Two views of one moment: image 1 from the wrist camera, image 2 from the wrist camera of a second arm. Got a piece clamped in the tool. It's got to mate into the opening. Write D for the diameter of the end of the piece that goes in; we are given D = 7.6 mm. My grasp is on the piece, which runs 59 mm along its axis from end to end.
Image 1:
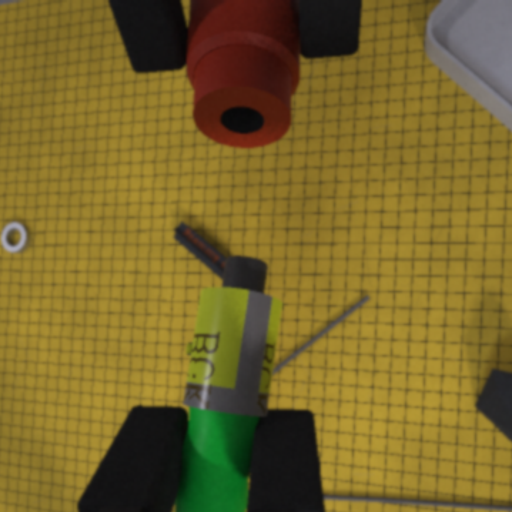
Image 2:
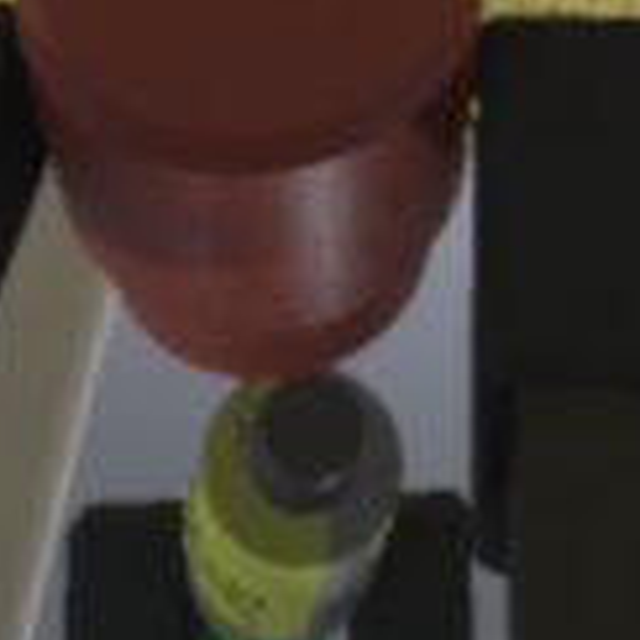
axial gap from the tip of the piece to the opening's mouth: 27.0 mm
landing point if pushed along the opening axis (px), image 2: (301, 224)

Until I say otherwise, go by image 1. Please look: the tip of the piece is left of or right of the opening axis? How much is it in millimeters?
1.7 mm right

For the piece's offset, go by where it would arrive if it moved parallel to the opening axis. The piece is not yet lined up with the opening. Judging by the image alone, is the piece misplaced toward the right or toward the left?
Toward the right

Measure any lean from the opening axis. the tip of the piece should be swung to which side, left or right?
left

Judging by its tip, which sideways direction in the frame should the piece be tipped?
Left
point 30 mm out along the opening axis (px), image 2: (288, 440)
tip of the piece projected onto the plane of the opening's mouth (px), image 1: (251, 120)

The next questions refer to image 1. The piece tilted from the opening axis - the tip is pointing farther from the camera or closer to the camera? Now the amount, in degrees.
1.4 degrees closer
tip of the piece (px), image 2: (311, 423)
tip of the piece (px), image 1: (247, 262)
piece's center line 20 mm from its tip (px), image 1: (230, 374)
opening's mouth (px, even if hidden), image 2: (271, 222)
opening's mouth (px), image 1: (242, 120)
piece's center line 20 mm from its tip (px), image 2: (286, 528)
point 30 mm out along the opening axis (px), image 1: (237, 279)

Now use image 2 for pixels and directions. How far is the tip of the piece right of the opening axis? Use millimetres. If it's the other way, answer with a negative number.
1.7

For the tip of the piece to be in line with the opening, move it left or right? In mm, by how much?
1.7 mm left
